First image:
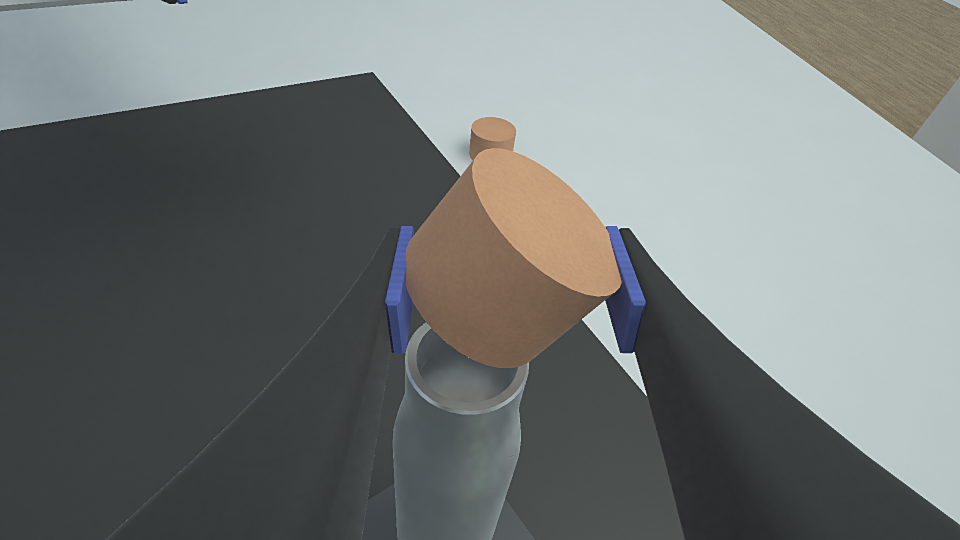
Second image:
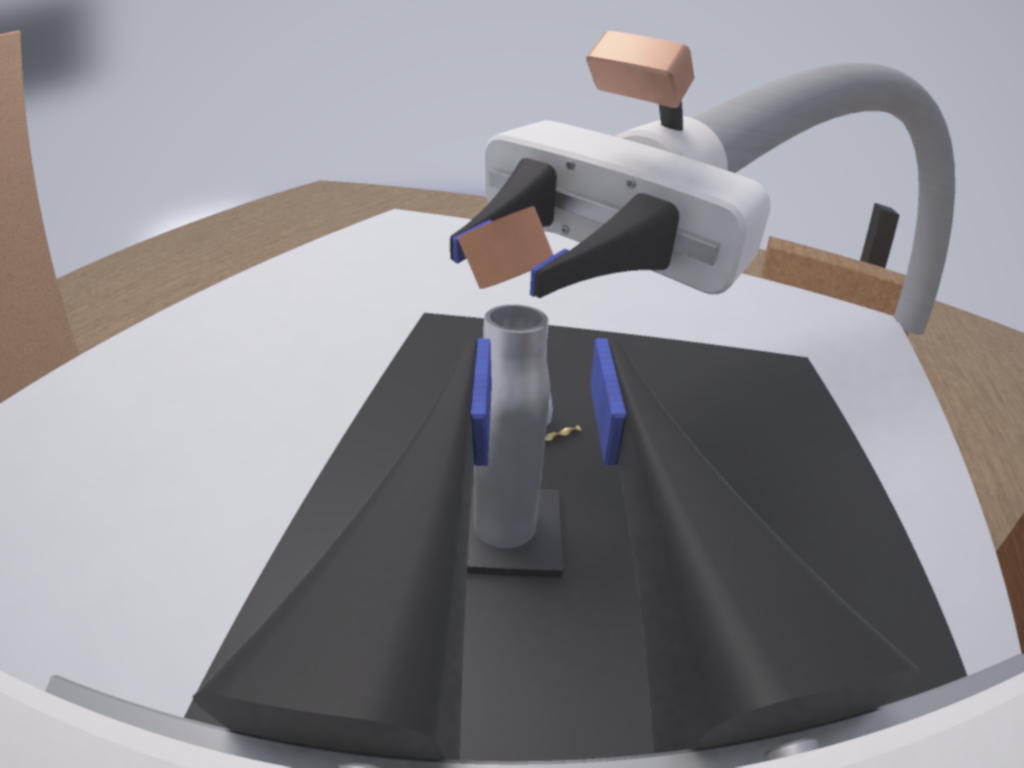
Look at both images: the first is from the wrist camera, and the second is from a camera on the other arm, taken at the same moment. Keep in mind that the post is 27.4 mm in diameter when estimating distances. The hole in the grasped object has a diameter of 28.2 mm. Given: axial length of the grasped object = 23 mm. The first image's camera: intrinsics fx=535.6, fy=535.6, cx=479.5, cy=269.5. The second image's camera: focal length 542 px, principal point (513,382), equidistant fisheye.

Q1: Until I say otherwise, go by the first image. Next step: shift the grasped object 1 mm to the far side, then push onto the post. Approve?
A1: No. That move goes the wrong way. Swing the grasped object's upper end 29° left and 6° to the near side, pivoting on its leading end. Move the grasped object 1 mm to the near side. Then guide it straight on.
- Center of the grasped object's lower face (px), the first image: (476,294)
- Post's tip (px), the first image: (467,357)
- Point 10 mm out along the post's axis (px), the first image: (471,329)
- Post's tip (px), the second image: (516,316)
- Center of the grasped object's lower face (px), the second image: (517,273)
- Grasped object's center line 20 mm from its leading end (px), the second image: (498,228)
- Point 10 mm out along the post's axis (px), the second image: (517,295)
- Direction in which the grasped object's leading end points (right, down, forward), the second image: [0.38, 0.89, 0.25]
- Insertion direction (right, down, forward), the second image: [-0.05, 0.85, 0.53]
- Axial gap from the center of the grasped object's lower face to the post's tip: 20 mm
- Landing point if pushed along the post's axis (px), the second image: (514,317)
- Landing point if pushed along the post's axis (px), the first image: (468,353)
